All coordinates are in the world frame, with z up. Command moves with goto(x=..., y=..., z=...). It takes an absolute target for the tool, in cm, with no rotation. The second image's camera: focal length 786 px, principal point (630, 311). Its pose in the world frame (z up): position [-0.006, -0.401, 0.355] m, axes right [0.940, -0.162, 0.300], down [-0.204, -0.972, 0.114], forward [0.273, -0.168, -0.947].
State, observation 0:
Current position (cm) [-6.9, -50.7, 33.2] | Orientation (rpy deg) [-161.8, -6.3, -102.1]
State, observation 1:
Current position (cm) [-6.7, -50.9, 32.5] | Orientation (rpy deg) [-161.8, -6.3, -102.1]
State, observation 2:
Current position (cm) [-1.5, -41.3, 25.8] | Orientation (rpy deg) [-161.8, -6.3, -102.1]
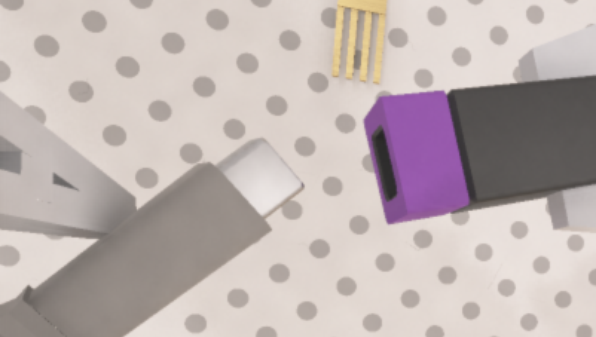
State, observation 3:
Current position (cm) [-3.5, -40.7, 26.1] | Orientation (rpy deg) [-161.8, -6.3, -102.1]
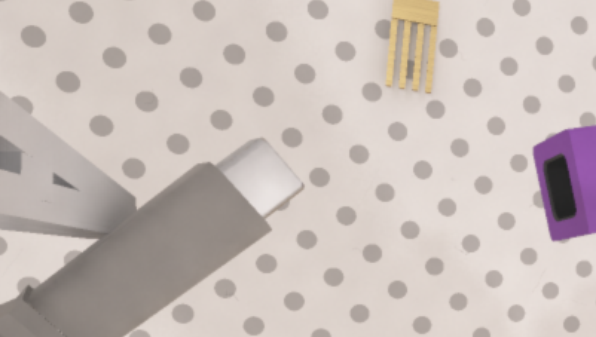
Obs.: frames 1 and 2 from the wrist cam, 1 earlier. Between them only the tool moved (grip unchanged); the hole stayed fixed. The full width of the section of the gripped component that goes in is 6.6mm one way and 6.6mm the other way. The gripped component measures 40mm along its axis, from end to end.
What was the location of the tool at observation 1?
[-6.7, -50.9, 32.5]
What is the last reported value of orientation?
[-161.8, -6.3, -102.1]
